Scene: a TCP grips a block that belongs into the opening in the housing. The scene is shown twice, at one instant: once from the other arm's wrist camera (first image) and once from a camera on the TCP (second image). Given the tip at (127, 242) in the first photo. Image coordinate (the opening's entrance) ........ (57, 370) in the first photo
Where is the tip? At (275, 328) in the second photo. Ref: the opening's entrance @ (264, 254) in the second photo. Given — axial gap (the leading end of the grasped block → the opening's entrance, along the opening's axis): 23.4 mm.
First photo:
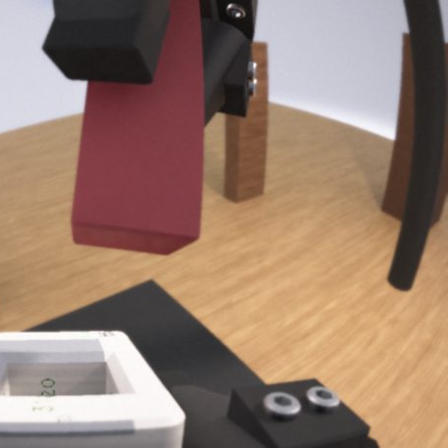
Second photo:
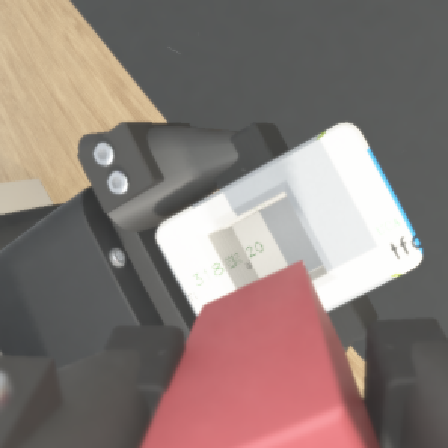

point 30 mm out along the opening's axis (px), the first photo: (54, 206)
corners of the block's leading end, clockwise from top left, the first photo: (74, 226), (194, 242), (167, 256), (75, 244)
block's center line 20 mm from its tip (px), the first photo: (136, 141)
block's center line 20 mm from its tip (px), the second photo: (276, 366)
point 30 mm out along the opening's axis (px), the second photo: (231, 275)
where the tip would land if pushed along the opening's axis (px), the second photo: (293, 303)
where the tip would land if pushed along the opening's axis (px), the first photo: (126, 367)
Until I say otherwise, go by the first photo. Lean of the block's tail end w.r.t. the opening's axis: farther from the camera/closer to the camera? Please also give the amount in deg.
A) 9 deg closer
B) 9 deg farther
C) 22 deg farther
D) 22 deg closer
B
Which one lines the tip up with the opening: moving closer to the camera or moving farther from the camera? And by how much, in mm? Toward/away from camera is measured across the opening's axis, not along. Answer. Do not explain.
1.7 mm closer
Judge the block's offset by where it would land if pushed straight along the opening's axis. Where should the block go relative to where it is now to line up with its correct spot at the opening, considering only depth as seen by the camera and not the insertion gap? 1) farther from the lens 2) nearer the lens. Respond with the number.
2
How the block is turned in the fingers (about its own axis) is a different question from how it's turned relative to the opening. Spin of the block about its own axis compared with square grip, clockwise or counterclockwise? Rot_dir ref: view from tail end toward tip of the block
counterclockwise
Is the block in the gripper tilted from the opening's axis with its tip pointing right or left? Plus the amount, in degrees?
7 deg left
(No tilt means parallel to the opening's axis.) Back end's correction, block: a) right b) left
b
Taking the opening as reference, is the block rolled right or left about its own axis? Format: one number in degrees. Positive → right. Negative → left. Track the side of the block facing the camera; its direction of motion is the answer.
-4
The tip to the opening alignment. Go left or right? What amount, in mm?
12.9 mm left
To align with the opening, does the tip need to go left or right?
left
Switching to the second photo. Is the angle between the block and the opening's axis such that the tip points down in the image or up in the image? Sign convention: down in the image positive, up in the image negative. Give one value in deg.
-3
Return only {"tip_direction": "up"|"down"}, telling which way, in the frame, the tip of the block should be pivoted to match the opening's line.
{"tip_direction": "down"}
